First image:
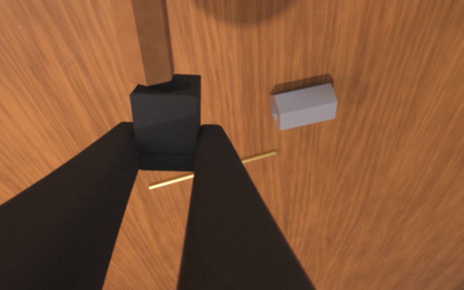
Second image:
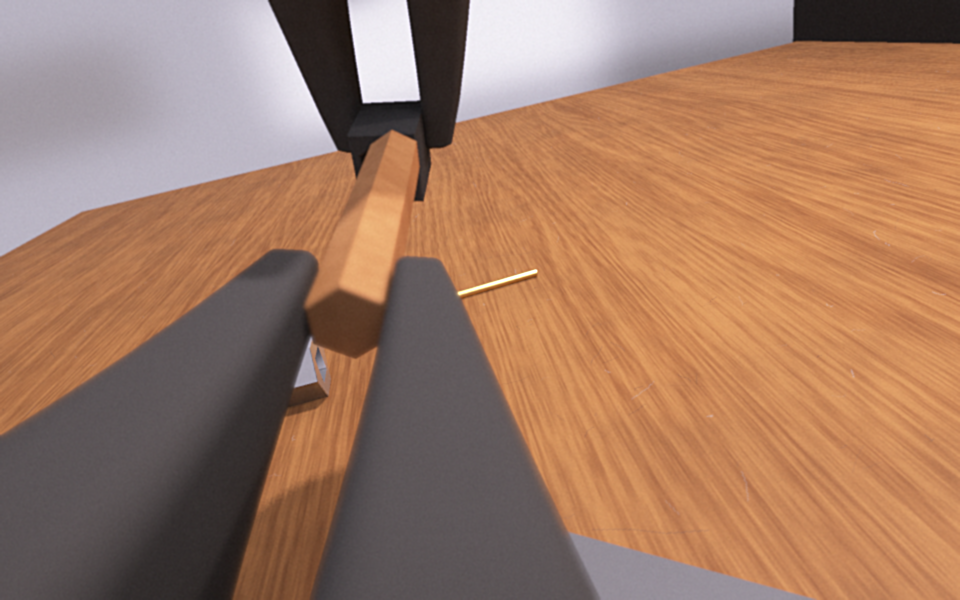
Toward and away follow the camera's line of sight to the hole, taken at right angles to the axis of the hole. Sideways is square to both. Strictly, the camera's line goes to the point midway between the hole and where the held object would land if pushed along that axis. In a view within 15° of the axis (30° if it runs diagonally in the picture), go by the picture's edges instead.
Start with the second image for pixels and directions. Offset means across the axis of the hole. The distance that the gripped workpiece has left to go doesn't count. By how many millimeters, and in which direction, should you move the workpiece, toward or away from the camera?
6.0 mm away from the camera

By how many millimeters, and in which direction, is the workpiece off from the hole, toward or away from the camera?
6.0 mm toward the camera

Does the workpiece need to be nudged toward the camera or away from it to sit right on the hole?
Away from it

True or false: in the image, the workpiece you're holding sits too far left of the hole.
False

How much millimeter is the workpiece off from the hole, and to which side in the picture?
0.9 mm to the right

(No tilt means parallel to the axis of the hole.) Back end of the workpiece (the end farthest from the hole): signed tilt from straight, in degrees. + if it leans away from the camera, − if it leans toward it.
-6°

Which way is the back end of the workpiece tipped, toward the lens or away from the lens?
Toward the lens
